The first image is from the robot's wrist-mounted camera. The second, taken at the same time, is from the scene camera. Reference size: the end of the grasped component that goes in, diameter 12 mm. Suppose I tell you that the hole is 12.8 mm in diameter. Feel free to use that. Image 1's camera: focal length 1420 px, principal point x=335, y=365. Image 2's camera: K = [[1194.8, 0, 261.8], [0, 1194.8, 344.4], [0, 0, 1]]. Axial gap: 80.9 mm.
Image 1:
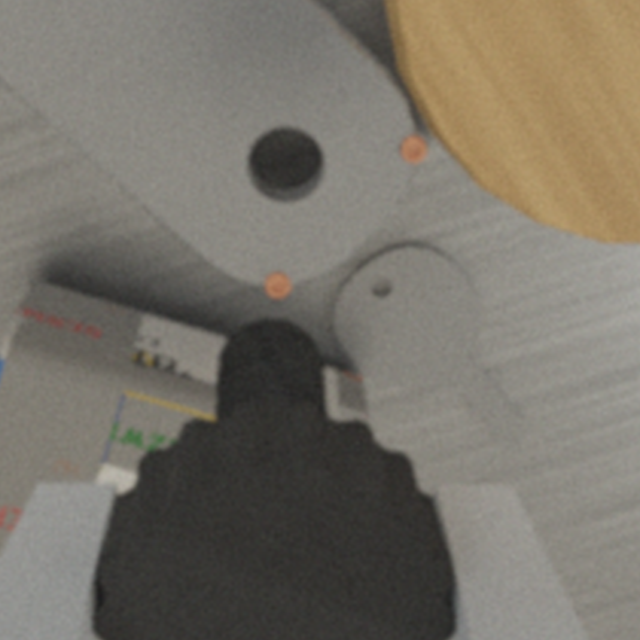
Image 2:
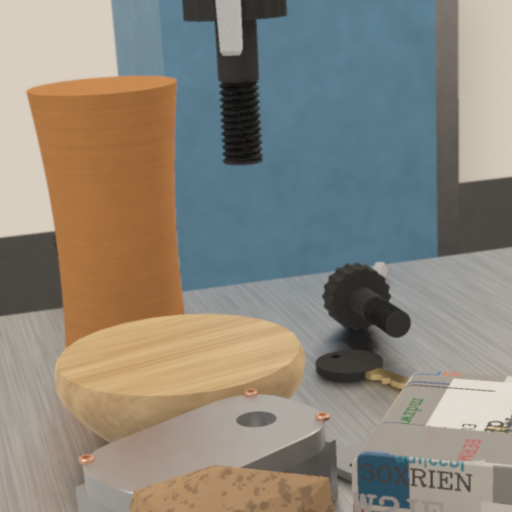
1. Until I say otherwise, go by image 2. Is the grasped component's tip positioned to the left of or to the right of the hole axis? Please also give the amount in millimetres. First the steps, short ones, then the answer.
Tip at x=243, y=162, hole at x=256, y=419
Gap along the axis ≈ 80.9 mm
Pushed straight in, it lands at x=259, y=421
Its miss has a component of 2.5 px to the right
Scale that way ≈ 3.22 px/mm
Offset = 2.5 / 3.22 = 0.8 mm
=> 0.8 mm right
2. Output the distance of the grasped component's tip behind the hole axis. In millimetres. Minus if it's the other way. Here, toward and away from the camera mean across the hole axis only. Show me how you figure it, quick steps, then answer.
Image 2: tip at x=243, y=162, hole at x=256, y=419
Image 1: tip at x=270, y=364, hole at x=285, y=165
Let g be the gap along the axis, d the offset away from image 2's camera, and s the offset to the right in image 2
s ≈ 0.8 mm
In image 2 it looks 74.0 mm out along the axis: 0.92 g + 0.38 d = 74.0
In image 1 it looks -1.9 mm across the axis (right is positive): 1.0 d + 0.06 s = -1.9
Solving: g = 81.2 mm, d = -1.9 mm
=> -1.9
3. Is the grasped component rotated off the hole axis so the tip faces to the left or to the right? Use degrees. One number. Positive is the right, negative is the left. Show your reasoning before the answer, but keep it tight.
Tip at x=243, y=162
20 mm back along its center line: x=239, y=91
If it were straight, that would be at x=238, y=91
The difference has a component of 0.7 px to the right
At about 3.54 px/mm, that's 0.7 / 3.54 = 0.2 mm
Its tail end leans asin(0.2 / 20) = 1° that way, so its tip points to the left
=> -1
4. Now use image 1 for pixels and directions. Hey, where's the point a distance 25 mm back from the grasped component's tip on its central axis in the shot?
x=272, y=469
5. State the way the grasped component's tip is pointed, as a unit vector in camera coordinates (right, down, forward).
[-0.05, -0.40, 0.91]
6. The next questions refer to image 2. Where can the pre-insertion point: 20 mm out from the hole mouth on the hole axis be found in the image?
x=252, y=358
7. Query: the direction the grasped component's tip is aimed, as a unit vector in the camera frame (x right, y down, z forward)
[0.05, 0.95, 0.31]
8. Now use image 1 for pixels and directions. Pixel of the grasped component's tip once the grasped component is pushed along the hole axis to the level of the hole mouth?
x=274, y=170
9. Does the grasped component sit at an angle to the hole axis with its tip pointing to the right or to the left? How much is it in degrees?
1 degree left
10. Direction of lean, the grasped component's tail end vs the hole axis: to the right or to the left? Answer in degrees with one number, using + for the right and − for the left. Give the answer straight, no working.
1
